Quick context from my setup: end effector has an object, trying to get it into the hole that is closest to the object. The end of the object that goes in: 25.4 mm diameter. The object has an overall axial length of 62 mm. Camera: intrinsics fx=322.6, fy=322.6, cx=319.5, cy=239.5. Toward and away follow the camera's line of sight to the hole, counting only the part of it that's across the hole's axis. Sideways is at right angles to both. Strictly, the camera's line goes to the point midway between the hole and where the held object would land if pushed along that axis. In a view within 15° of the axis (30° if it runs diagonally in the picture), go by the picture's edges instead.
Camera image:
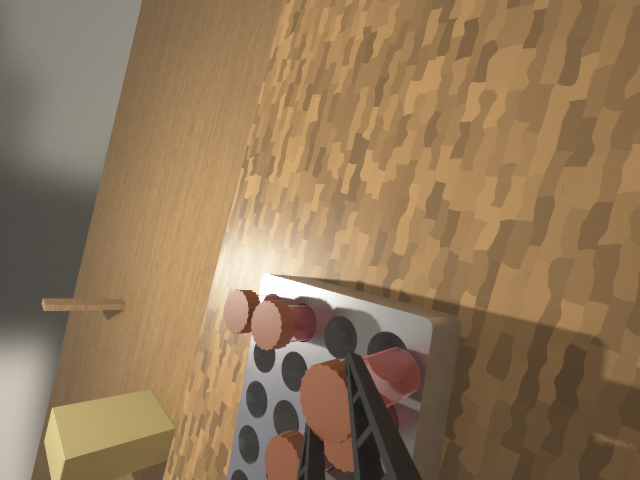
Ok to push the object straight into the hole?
No. Swing the object's back end 3° toward the top of the picture and 4° toward the viewer, pivoting on its tip. Move the object 9 mm toward the top of the picture and 6 mm away from the viewer. Then slide it straight in.
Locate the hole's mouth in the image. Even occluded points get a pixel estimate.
(387, 356)
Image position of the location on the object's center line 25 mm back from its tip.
(374, 381)
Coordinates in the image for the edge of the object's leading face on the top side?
(393, 350)
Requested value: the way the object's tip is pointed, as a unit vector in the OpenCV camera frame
[0.70, 0.07, 0.71]
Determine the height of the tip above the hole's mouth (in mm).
1
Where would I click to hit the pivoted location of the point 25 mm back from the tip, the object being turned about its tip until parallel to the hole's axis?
(376, 378)
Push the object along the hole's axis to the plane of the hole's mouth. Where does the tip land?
(401, 370)
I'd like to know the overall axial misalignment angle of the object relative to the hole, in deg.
5
